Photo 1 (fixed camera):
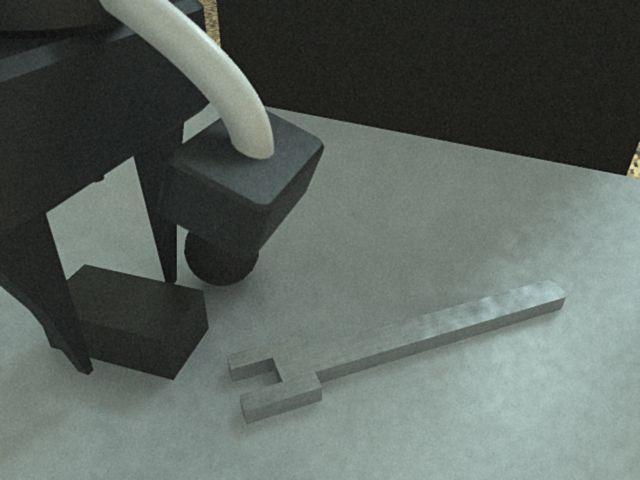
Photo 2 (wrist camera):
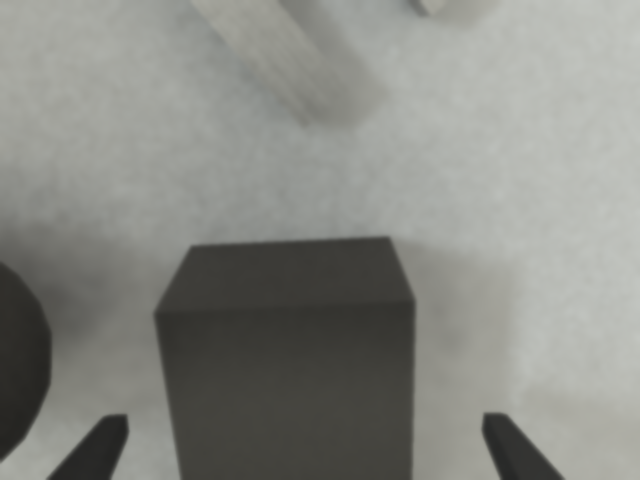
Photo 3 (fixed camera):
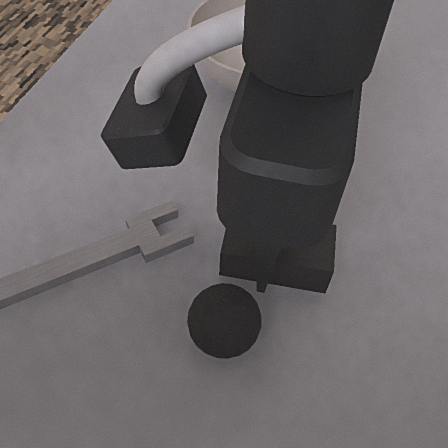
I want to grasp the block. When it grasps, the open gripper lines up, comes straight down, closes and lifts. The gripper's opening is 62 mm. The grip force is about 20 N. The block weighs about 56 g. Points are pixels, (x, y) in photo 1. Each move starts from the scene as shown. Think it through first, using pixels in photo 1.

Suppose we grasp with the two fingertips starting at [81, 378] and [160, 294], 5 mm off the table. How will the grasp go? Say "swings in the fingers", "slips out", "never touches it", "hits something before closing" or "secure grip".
Way in: clear.
The fingers overlap it by 21 mm from their tips.
Width at the pads: 35 mm
Once gripped, the pads press on it head-on.
Weight: about 56 g
Center of mass: [126, 318], 2 mm horizontally from the middle of where it's gripped
The pads can hold that.
Answer: secure grip

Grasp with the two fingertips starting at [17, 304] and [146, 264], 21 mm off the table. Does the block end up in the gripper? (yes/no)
Way in: clear.
The fingers overlap it by 5 mm from their tips.
They meet a corner or a slope.
That's too steep for friction to hold.
Answer: no

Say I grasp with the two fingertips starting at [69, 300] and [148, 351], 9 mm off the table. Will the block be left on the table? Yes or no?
Way in: a finger hits the block at [145, 323].
Answer: Yes

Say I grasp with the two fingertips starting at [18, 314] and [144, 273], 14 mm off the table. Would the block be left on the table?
Way in: clear.
The fingers overlap it by 12 mm from their tips.
They only catch its edge, so the first finger pushes it aside.
Answer: Yes

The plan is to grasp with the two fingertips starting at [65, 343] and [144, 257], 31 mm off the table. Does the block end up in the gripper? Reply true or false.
Way in: clear.
Between the pads: nothing. They close 5 mm short of it.
Answer: false

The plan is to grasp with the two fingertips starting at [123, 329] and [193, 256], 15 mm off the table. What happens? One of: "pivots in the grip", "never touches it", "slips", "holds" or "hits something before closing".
Way in: a finger hits the ball at [193, 225].
Answer: hits something before closing
